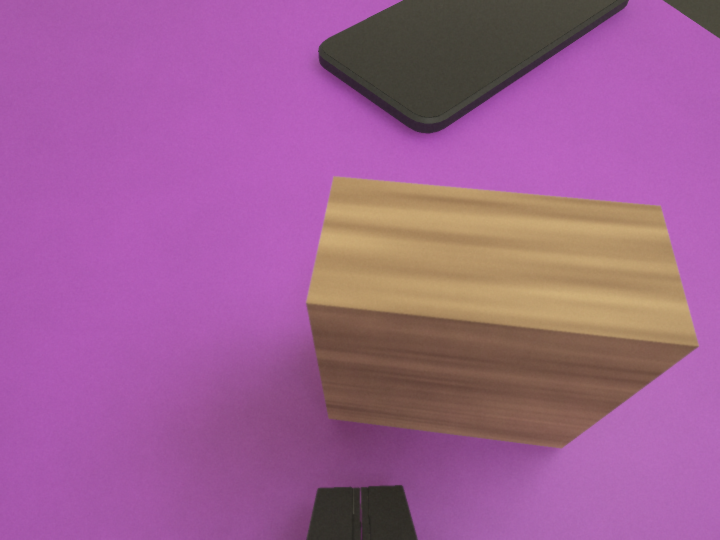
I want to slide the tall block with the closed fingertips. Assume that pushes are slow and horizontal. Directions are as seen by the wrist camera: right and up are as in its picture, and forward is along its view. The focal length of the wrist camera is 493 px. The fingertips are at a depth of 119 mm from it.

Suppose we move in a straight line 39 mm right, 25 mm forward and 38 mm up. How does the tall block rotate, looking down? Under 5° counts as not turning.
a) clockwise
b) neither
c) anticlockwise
c
